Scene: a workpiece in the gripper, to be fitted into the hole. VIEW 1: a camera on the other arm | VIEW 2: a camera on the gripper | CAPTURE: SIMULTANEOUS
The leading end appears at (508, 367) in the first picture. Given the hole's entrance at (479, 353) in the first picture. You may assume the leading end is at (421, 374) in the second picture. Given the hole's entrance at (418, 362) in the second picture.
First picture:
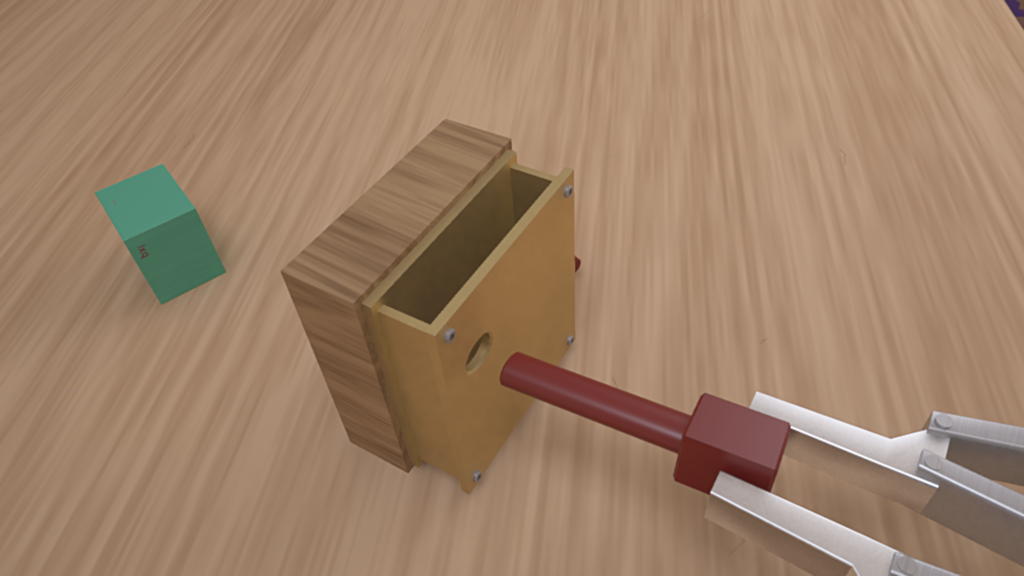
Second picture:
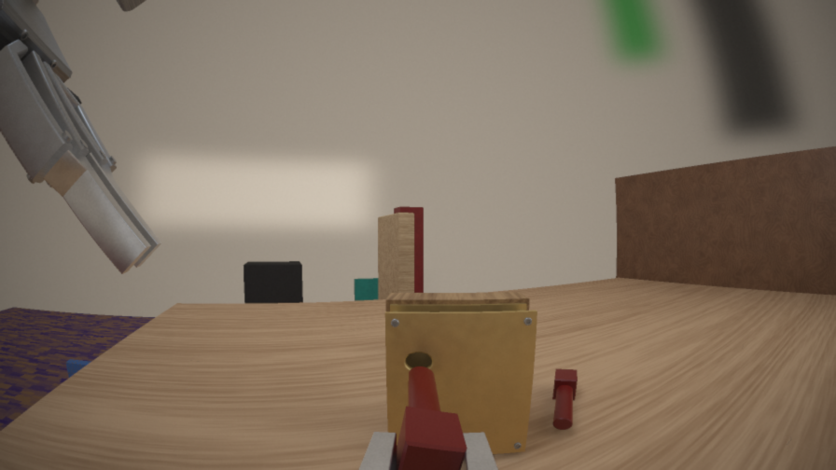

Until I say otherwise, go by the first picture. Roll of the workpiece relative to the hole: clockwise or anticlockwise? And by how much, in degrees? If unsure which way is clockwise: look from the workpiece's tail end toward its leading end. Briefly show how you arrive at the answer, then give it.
Across its leading end, its midline runs from (499, 379) to (517, 356)
Matched to the hole, that would run from (499, 381) to (517, 354)
So it's rolled about 11° clockwise
=> 11 degrees clockwise
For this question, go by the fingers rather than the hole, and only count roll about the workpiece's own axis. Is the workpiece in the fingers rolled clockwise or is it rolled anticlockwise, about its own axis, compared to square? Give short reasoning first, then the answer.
Across its leading end, its midline runs from (499, 379) to (517, 356)
Square in the fingers, that would run from (499, 381) to (517, 354)
So it's rolled about 11° clockwise
=> Clockwise
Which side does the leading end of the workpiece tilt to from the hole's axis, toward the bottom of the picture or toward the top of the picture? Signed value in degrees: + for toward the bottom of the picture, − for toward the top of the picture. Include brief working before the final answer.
Leading end at (508, 367)
50 mm back along its center line: (655, 423)
If it were straight, that would be at (651, 430)
The difference has a component of 8.3 px toward the top of the picture
At about 3.35 px/mm, that's 8.3 / 3.35 = 2.5 mm
Its tail end leans asin(2.5 / 50) = 3° that way, so its leading end points toward the bottom of the picture
=> 3
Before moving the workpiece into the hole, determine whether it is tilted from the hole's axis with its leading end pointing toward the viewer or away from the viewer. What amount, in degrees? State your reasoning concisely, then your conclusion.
Leading end at (508, 367)
50 mm back along its center line: (655, 423)
If it were straight, that would be at (651, 430)
The difference has a component of 0.8 px away from the viewer
At about 0.57 px/mm, that's 0.8 / 0.57 = 1.4 mm
Its tail end leans asin(1.4 / 50) = 2° that way, so its leading end points toward the viewer
=> 2 degrees toward
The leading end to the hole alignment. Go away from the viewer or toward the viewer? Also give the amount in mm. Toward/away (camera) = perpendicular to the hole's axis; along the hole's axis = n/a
4.2 mm toward
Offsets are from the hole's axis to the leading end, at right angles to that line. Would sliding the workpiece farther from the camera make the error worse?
Yes
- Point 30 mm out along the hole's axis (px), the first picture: (560, 388)
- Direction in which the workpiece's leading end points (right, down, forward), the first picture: [-0.88, -0.30, 0.36]
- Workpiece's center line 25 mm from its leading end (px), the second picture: (423, 393)
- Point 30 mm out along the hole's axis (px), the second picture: (416, 382)
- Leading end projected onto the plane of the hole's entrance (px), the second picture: (421, 368)
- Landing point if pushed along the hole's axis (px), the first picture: (483, 356)
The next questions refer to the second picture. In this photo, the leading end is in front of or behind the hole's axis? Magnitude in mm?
3.7 mm behind
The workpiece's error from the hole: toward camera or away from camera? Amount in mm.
Away from camera, 3.7 mm.
